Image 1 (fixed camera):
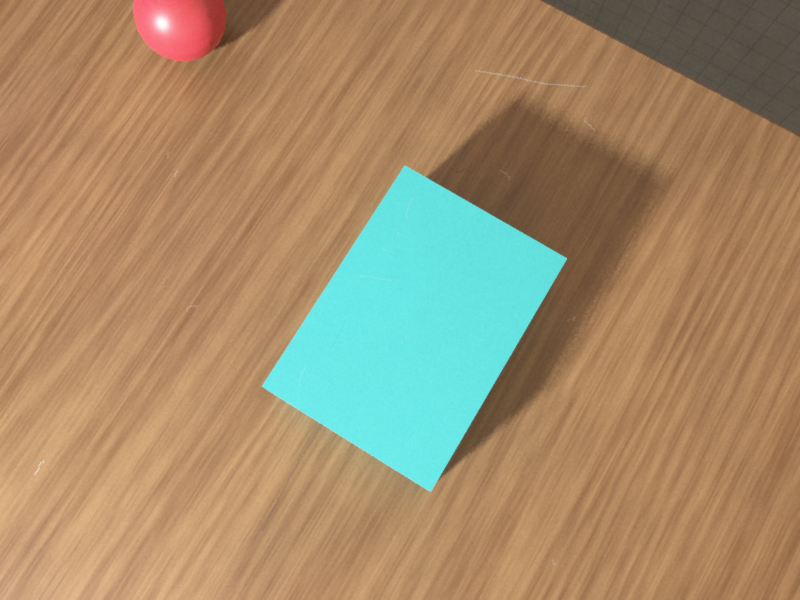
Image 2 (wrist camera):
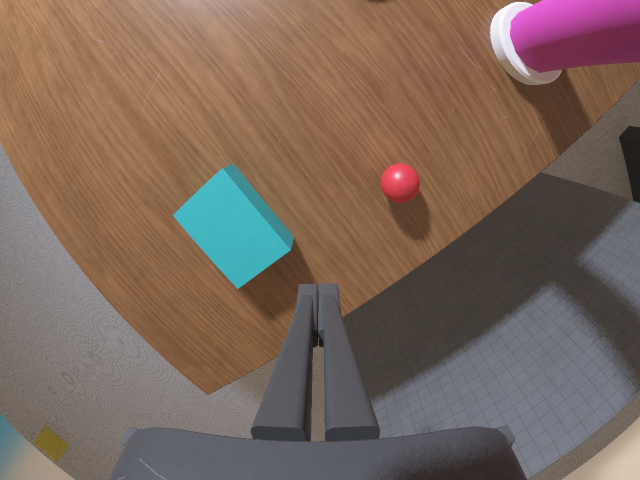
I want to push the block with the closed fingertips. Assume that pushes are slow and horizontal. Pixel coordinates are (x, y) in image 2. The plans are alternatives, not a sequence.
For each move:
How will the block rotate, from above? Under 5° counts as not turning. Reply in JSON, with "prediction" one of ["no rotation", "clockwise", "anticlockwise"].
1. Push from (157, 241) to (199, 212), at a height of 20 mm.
{"prediction": "clockwise"}
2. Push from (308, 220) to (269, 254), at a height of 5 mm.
{"prediction": "clockwise"}
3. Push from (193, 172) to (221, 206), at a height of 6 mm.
{"prediction": "no rotation"}
